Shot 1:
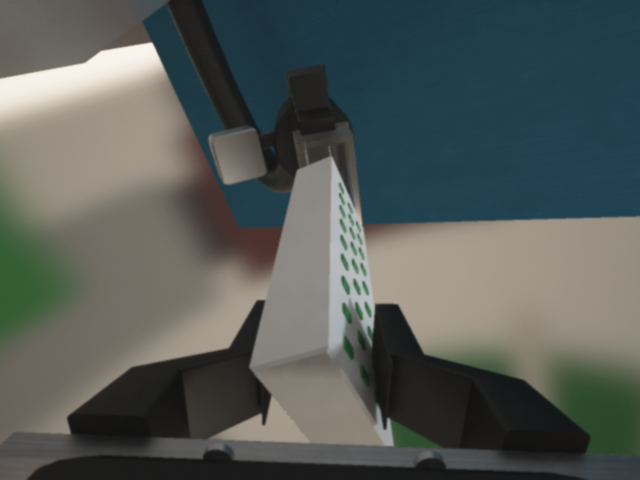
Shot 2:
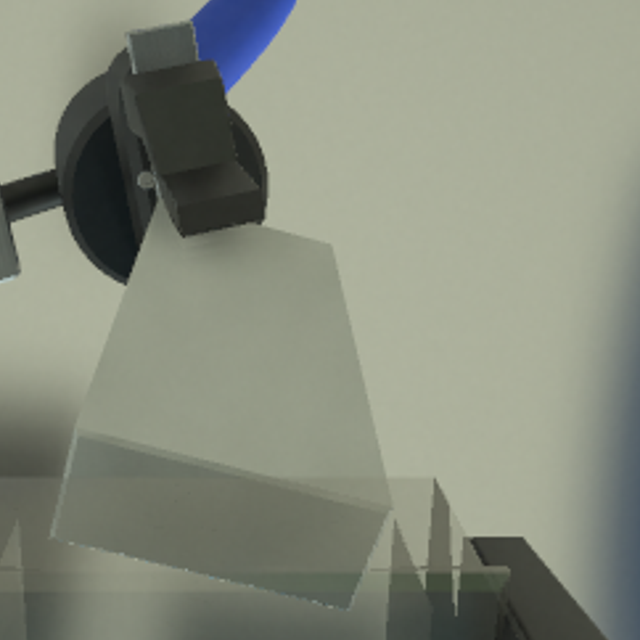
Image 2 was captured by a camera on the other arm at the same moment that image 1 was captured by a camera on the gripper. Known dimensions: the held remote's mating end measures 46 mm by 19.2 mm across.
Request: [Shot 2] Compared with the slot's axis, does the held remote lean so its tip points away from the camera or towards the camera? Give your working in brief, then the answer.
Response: Tip at (217, 526)
50 mm back along its center line: (228, 374)
If it were straight, that would be at (214, 404)
The difference has a component of 30.3 px towards the camera
At about 4.9 px/mm, that's 30.3 / 4.9 = 6.2 mm
Its rear end leans asin(6.2 / 50) = 7° that way, so its tip points away from the camera
Answer: away
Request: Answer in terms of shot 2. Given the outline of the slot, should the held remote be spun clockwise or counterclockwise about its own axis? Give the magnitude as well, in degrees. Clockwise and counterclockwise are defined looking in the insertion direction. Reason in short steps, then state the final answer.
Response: Across its tip, its midline runs from (65, 488) to (366, 563)
Matched to the slot, that would run from (63, 522) to (374, 530)
So it's rolled about 15° counterclockwise
Answer: clockwise, 15°
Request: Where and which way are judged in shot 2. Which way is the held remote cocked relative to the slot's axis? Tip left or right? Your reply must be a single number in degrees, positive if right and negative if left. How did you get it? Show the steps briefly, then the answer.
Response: Tip at (217, 526)
50 mm back along its center line: (228, 374)
If it were straight, that would be at (214, 404)
The difference has a component of 13.5 px right
At about 5.2 px/mm, that's 13.5 / 5.2 = 2.6 mm
Its rear end leans asin(2.6 / 50) = 3° that way, so its tip points left
Answer: -3
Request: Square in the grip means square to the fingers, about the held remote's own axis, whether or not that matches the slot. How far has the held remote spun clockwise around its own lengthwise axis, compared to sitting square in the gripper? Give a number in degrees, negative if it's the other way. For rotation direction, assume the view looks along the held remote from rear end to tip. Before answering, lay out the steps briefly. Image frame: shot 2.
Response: Across its tip, its midline runs from (65, 488) to (366, 563)
Square in the fingers, that would run from (67, 542) to (374, 509)
So it's rolled about 24° counterclockwise
Answer: -24
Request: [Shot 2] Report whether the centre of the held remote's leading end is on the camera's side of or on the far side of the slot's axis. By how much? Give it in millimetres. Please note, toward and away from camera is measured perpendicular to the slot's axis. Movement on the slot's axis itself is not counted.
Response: camera's side, 1.7 mm
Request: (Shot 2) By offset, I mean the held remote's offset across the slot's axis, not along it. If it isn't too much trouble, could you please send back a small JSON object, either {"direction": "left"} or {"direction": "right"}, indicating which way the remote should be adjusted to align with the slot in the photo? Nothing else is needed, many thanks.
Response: {"direction": "left"}
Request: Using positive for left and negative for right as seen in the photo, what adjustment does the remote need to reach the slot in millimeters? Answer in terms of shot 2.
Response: +1.7 mm
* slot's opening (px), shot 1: (331, 189)
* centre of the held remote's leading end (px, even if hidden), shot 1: (331, 200)
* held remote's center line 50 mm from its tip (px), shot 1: (331, 252)
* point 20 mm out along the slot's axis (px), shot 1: (336, 202)
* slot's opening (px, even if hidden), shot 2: (206, 581)
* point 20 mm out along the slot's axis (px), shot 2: (206, 511)
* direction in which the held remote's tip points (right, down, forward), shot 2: [-0.05, 0.43, -0.90]
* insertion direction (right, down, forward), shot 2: [0.00, 0.31, -0.95]
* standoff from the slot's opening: 12.2 mm
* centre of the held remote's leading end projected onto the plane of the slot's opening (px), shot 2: (218, 570)
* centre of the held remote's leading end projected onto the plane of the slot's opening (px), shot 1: (329, 192)
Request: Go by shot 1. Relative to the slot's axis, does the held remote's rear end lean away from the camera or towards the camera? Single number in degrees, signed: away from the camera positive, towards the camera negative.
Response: 2
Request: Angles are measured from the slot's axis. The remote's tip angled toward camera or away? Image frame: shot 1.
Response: toward
